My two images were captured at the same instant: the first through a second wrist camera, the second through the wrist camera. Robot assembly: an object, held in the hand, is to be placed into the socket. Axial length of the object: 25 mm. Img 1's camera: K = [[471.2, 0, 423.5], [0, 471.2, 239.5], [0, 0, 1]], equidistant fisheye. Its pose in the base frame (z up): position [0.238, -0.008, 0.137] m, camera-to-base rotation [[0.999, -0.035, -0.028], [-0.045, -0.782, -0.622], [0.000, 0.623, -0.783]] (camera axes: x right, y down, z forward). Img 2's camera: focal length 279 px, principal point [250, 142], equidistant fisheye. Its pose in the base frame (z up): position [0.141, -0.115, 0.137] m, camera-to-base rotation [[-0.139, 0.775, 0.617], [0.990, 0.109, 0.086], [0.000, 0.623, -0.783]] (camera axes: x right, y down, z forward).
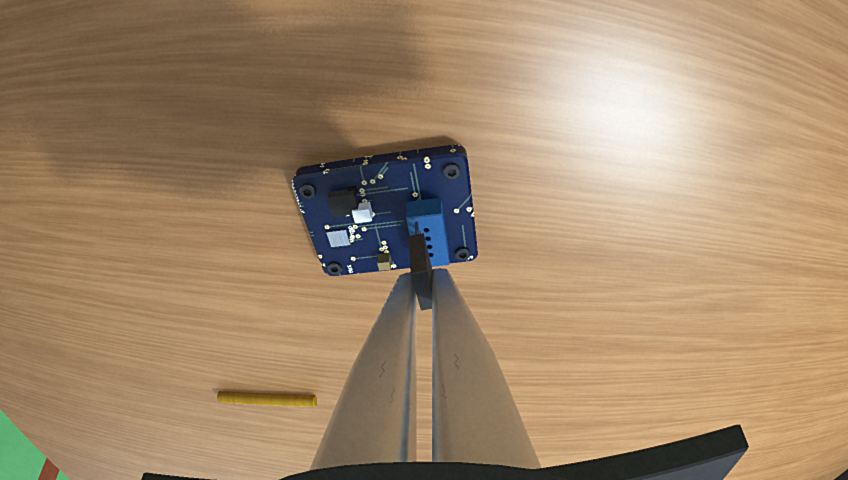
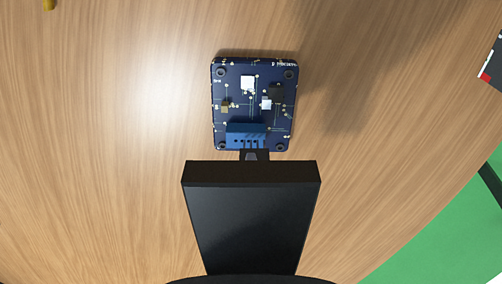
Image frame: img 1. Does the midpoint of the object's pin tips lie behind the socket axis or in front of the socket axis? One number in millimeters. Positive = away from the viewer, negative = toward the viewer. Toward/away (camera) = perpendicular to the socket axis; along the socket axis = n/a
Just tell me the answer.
-4.3

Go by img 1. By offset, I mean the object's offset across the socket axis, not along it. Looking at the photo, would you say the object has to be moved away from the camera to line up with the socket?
Yes

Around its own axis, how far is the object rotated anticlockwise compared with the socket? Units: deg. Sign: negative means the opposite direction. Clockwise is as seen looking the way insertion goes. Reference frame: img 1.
2.0

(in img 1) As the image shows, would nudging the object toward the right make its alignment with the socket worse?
No

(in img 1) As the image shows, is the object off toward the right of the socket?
No

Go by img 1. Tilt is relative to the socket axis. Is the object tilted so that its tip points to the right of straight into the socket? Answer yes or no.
no
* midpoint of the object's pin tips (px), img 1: [419, 236]
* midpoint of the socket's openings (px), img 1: [428, 243]
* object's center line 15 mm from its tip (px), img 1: [422, 267]
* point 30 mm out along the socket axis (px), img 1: [429, 310]
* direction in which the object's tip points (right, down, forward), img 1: [-0.05, -0.62, 0.79]
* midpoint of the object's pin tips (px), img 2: [254, 140]
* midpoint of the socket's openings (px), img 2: [245, 141]
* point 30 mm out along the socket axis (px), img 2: [244, 181]
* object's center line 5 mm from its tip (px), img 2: [254, 146]
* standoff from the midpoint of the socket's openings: 1.9 mm
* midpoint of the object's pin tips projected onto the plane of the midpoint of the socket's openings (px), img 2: [254, 138]
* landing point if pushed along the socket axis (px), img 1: [419, 232]

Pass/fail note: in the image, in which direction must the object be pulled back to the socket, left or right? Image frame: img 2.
Left

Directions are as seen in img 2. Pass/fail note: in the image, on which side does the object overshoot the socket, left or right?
Right
